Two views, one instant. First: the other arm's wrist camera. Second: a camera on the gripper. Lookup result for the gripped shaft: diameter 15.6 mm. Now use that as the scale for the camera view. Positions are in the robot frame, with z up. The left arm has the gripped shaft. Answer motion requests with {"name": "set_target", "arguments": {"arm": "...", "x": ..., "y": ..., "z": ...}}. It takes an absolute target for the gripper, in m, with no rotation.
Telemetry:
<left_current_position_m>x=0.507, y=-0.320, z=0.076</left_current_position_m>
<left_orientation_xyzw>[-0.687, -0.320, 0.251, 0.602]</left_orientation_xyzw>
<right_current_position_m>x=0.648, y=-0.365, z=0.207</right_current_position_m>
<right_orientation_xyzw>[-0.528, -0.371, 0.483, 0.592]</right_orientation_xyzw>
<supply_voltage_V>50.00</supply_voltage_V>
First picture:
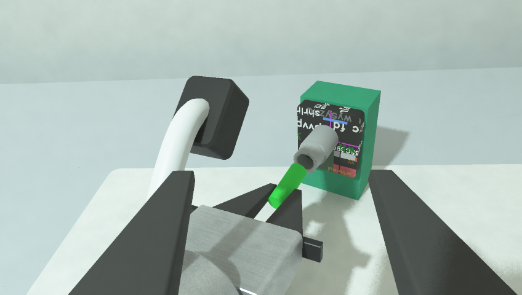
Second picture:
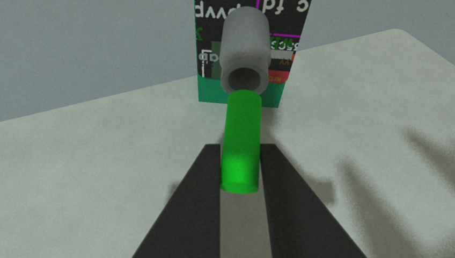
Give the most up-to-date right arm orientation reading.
[-0.528, -0.371, 0.483, 0.592]
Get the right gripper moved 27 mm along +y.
{"name": "set_target", "arguments": {"arm": "right", "x": 0.648, "y": -0.338, "z": 0.207}}
